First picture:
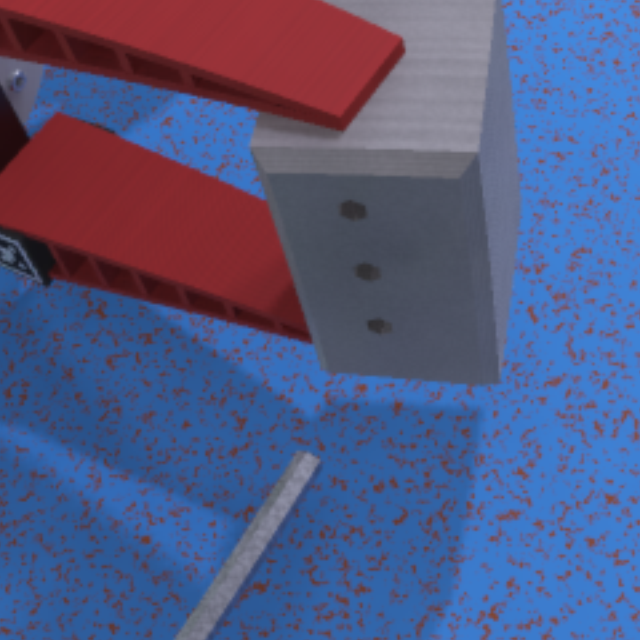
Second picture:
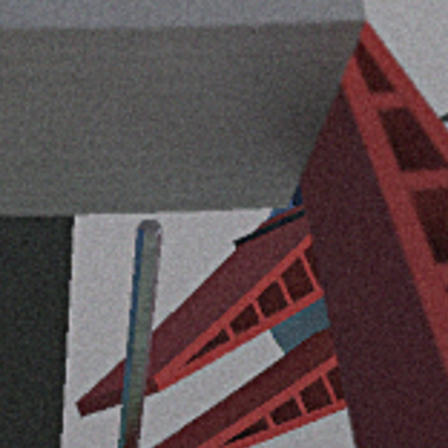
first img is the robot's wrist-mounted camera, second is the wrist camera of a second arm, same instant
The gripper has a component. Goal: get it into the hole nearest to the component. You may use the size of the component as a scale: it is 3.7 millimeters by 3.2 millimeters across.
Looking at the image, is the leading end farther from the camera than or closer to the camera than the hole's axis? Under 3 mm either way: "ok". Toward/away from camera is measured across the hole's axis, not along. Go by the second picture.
ok
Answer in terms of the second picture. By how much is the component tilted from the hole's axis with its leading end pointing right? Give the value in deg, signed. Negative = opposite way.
-5
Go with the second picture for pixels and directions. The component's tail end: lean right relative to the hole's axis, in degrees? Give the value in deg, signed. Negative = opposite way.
+5
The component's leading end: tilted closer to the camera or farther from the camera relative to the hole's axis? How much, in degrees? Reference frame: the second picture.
Farther, 18°
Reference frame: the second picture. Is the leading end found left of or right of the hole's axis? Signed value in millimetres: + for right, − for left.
-1.3
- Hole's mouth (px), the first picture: [352, 210]
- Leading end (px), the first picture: [311, 458]
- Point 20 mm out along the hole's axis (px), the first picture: [326, 327]
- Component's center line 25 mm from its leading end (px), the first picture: [201, 628]
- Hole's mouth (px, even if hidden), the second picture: [185, 113]
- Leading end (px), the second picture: [149, 226]
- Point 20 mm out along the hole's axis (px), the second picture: [169, 184]
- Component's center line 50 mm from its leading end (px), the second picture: [132, 410]
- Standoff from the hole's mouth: 38.7 mm
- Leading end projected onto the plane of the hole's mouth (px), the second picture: [176, 100]
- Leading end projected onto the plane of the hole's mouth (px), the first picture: [365, 215]
